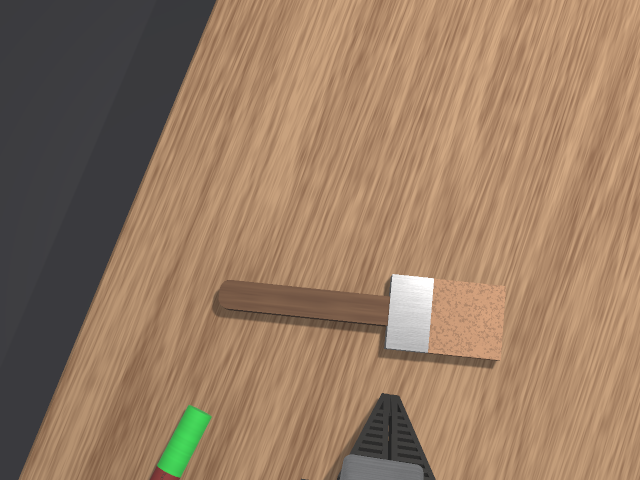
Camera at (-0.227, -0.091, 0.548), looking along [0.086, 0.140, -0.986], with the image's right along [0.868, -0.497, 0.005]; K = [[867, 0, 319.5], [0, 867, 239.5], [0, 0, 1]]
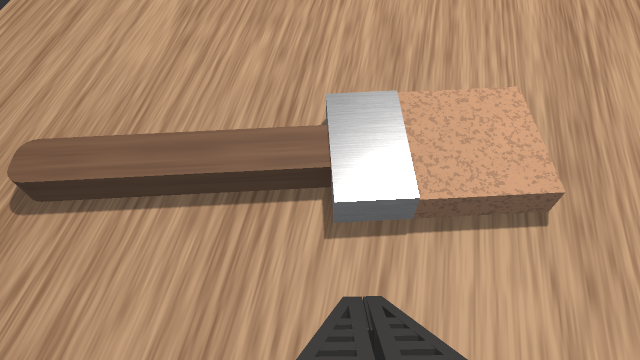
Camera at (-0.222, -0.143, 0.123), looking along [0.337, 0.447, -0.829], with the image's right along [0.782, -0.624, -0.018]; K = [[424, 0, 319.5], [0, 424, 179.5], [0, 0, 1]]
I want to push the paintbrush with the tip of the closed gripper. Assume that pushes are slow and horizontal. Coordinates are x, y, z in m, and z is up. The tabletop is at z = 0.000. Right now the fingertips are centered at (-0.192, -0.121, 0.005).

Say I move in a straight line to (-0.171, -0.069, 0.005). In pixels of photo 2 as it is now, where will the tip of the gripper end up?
(308, 156)

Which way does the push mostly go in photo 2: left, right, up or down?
up

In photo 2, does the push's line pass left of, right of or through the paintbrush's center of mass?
Left of it

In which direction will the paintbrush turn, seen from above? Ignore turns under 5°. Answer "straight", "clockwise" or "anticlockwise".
clockwise
